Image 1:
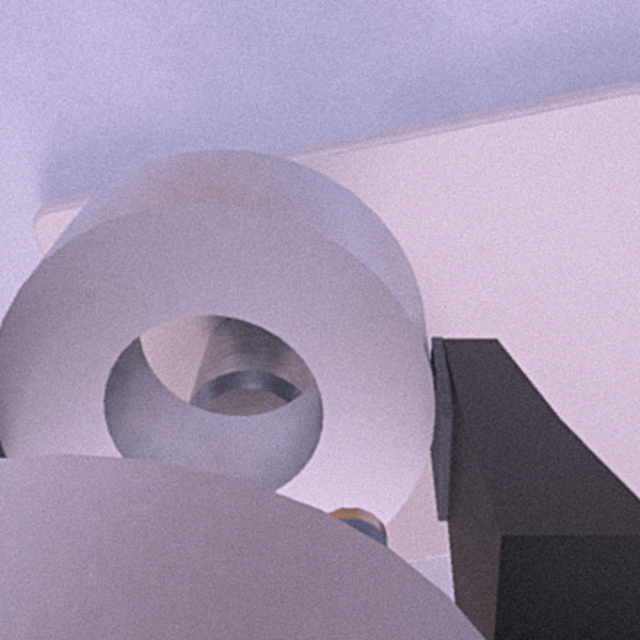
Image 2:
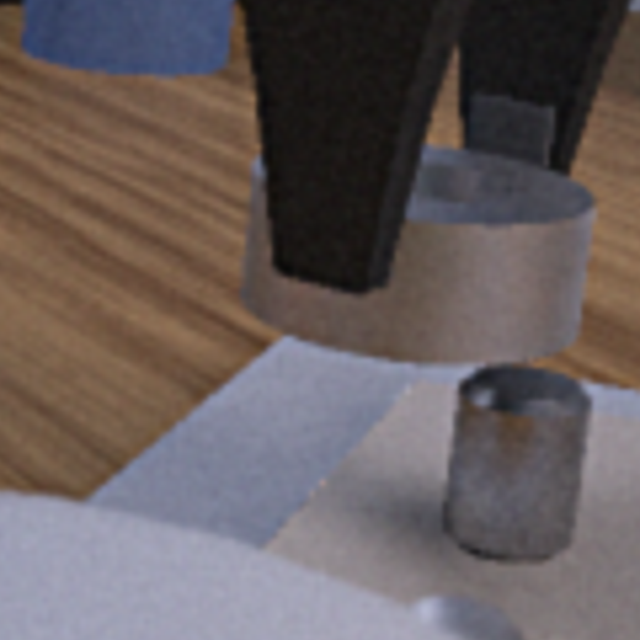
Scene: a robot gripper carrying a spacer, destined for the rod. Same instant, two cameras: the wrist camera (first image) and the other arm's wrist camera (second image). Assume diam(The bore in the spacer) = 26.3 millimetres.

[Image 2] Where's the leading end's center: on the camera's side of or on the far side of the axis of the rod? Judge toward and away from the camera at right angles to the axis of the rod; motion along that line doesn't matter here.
Far side

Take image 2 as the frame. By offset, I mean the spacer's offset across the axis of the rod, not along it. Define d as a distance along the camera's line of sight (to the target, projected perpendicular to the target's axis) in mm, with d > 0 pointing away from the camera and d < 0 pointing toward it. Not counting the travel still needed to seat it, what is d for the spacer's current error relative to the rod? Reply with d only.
7.7

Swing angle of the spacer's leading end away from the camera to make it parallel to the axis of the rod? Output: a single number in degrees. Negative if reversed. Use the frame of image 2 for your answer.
0

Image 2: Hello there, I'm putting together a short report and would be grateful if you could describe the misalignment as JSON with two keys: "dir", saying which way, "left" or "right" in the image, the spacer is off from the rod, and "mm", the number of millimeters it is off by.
{"dir": "left", "mm": 19.2}

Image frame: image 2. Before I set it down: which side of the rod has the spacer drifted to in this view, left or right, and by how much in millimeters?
Left, 19.2 millimeters
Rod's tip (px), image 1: (250, 436)
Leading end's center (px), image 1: (234, 334)
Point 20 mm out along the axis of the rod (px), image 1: (235, 515)
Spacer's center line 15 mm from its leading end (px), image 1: (220, 388)
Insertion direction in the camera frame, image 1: [0.00, -0.43, 0.90]
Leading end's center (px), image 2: (409, 312)
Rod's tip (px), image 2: (526, 382)
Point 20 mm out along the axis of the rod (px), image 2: (542, 256)
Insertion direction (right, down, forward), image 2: [-0.11, 0.97, 0.23]
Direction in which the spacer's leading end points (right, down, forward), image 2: [-0.11, 0.97, 0.23]
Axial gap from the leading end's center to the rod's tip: 6.7 mm
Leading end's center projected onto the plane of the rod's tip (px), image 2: (405, 352)
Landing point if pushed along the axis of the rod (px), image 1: (239, 314)

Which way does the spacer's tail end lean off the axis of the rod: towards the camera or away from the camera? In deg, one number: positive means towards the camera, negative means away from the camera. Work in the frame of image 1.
0
